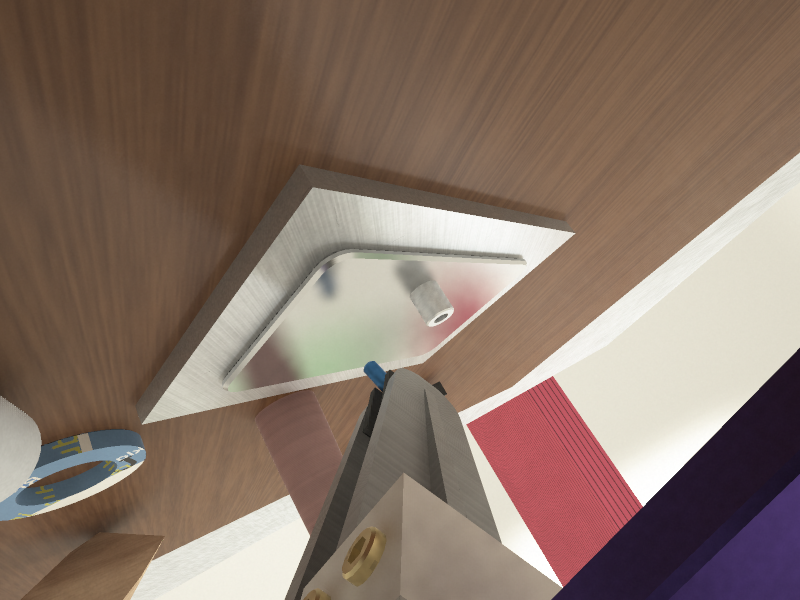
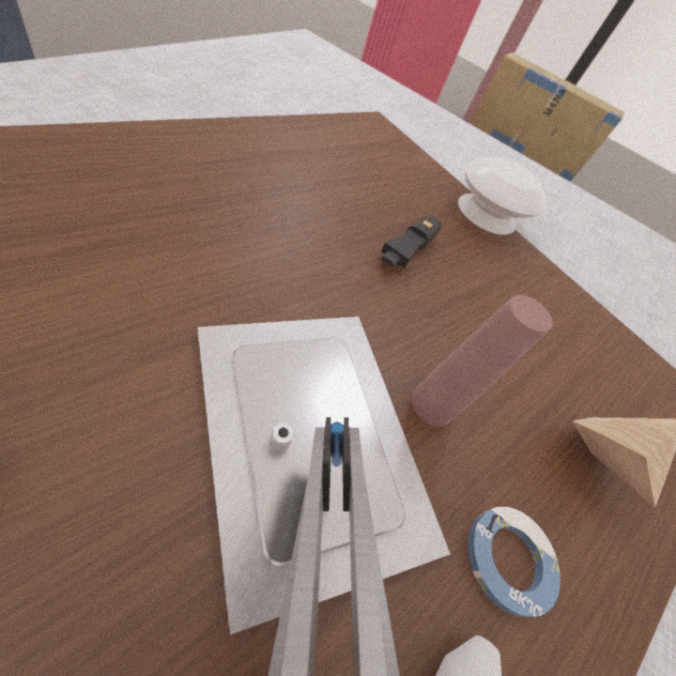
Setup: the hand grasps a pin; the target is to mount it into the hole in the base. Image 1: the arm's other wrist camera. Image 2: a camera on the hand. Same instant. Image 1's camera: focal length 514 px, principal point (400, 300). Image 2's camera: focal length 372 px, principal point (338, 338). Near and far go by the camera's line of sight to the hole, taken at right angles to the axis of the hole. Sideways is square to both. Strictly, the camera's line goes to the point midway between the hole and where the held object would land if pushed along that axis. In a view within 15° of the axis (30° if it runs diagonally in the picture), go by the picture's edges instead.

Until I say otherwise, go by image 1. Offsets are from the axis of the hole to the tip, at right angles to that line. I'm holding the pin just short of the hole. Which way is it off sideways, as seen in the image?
Left.

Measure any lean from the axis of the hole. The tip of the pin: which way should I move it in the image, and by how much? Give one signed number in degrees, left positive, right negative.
-14°

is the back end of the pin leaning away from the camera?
no

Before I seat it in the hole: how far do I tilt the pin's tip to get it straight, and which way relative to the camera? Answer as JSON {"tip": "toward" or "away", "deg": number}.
{"tip": "toward", "deg": 7}

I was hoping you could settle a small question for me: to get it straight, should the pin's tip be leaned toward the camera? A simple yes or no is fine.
Yes
